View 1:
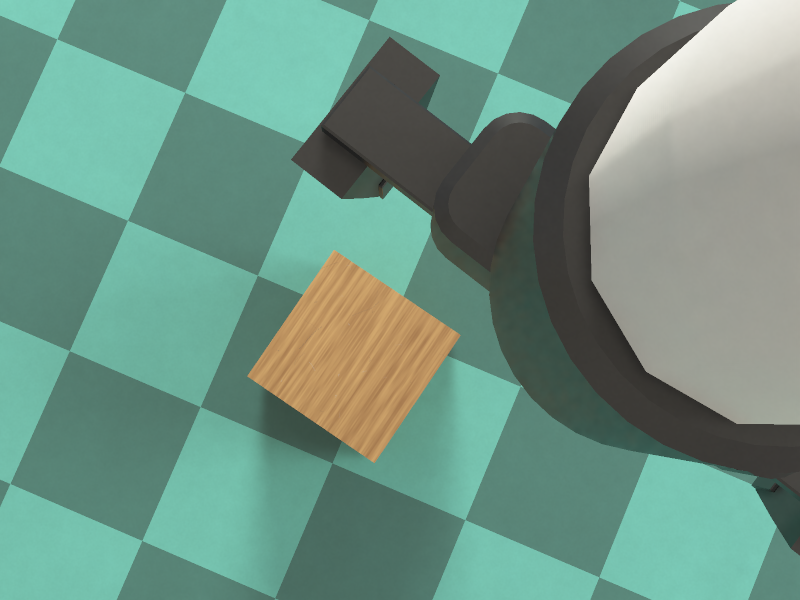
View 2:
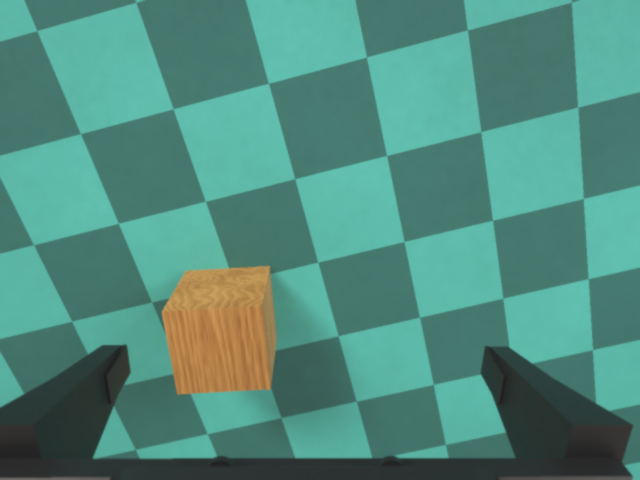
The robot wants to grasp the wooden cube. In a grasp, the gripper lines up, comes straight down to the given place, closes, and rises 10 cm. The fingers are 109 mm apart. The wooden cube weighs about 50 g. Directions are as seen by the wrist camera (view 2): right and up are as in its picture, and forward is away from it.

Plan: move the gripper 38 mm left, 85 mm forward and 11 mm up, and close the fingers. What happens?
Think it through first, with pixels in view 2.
Open fingertips: (120, 291) and (346, 293)
Their height above the table: 20 mm
Way in: clear.
The fingers overlap it by 24 mm from their tips.
Width at the pads: 43 mm
Once gripped, the pads press on it head-on.
Weight: about 50 g
Center of mass: (226, 326), 20 mm horizontally from the middle of where it's gripped
The pads can hold that.
Answer: It's held firmly, and lifts cleanly.
